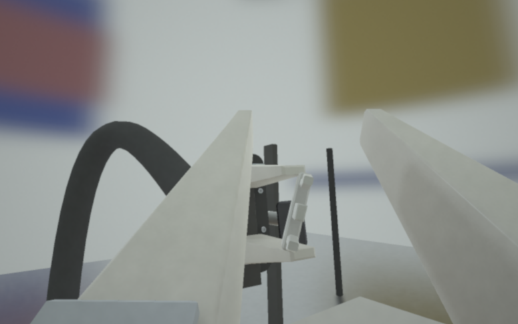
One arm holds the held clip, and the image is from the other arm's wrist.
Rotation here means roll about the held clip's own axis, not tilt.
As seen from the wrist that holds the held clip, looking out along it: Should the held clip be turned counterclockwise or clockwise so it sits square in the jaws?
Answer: clockwise

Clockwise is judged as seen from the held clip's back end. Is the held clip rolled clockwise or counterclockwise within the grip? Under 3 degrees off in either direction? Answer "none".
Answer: counterclockwise

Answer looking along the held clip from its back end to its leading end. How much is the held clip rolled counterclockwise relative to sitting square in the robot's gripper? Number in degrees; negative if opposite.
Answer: 20

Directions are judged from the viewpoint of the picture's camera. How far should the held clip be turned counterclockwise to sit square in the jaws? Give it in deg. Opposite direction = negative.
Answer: 20
